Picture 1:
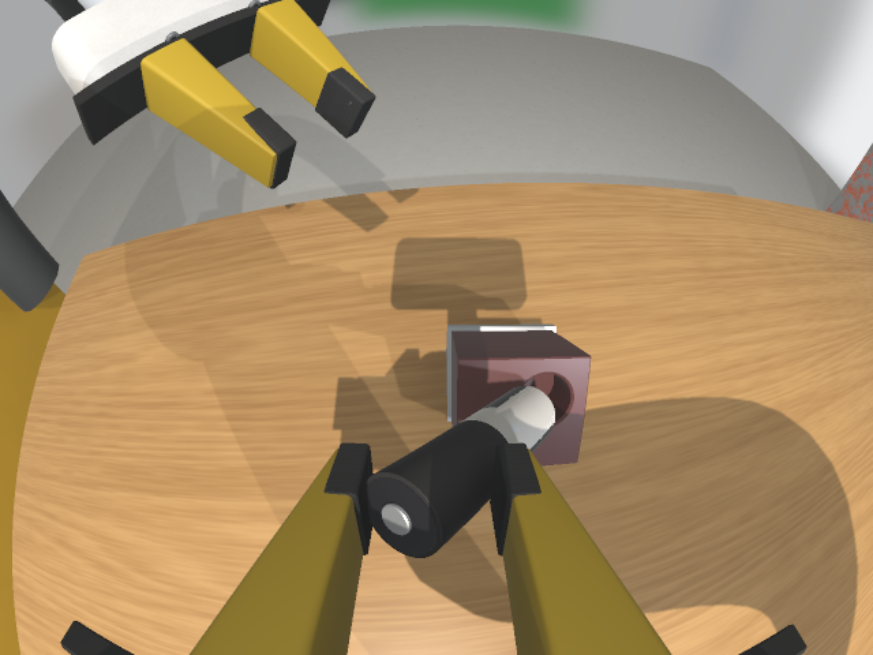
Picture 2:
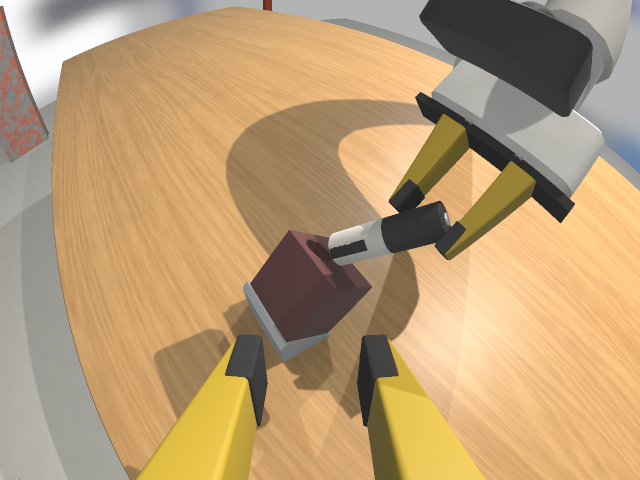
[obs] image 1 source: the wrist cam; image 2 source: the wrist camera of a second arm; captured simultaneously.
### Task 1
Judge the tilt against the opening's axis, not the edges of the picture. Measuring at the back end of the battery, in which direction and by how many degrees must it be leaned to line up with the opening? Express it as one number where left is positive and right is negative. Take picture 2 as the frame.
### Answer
+28.5°
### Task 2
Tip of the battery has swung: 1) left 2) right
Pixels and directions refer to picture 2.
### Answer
1
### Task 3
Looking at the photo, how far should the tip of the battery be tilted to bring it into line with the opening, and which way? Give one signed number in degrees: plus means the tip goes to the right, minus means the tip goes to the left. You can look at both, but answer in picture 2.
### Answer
28.5°
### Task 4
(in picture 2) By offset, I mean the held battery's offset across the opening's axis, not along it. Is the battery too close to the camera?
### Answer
Yes.
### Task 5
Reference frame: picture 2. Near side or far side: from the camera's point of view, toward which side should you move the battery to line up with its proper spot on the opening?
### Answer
Far side
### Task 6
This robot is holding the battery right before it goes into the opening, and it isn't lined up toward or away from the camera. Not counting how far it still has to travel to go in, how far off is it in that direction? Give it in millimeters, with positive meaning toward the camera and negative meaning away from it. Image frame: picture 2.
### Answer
+4 mm
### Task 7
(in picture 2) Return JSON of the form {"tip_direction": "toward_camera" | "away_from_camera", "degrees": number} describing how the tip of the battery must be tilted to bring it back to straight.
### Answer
{"tip_direction": "toward_camera", "degrees": 20.5}
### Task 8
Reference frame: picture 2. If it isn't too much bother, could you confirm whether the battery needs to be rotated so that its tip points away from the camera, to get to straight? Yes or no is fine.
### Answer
No
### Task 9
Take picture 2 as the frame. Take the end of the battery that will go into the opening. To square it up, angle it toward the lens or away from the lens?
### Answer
Toward the lens
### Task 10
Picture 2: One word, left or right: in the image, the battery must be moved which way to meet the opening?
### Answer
left
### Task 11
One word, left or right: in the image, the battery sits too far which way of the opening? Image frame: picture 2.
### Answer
right
